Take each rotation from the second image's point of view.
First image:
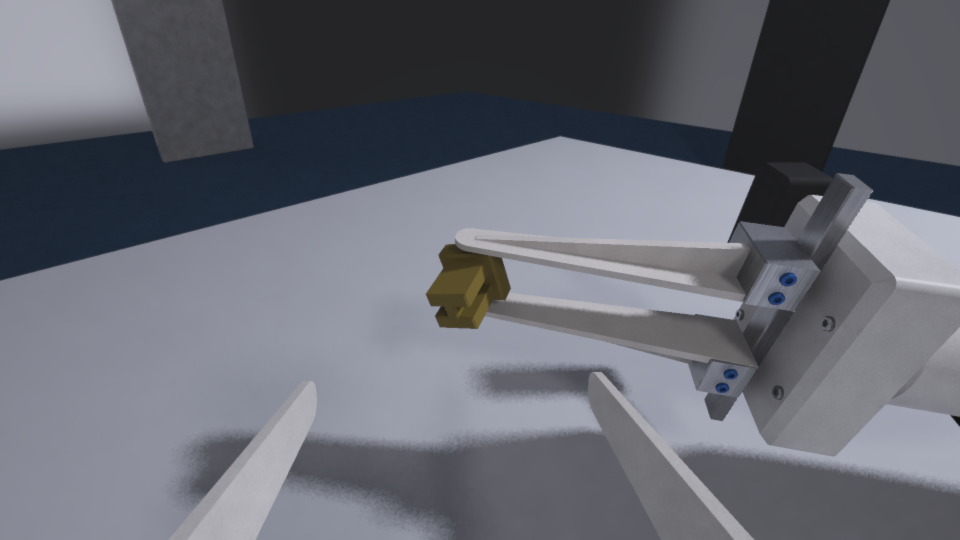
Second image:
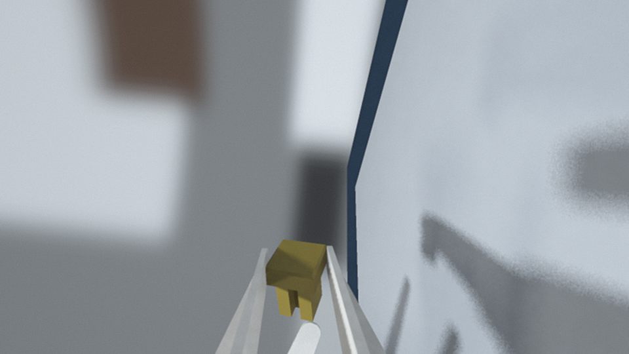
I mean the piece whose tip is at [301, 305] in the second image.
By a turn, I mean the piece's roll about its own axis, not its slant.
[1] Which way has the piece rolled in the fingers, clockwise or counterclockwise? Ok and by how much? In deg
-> 20° clockwise
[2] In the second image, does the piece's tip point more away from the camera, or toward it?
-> Away
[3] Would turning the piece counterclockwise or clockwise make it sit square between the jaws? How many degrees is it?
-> 20° counterclockwise
